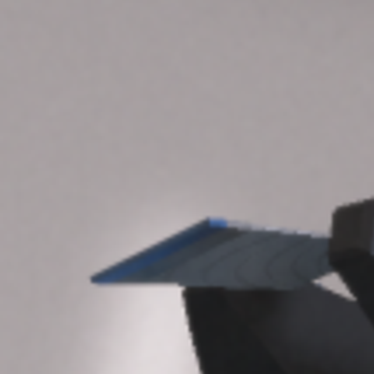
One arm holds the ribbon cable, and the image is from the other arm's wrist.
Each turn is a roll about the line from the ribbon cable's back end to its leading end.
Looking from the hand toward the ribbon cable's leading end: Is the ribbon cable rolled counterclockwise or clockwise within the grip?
clockwise
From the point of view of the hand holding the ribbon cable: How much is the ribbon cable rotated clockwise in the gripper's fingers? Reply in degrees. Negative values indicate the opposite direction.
9.5
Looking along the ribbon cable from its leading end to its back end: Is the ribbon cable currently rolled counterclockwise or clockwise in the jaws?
counterclockwise
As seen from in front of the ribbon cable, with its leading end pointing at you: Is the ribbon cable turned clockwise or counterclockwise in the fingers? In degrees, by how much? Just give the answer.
counterclockwise, 9.5°
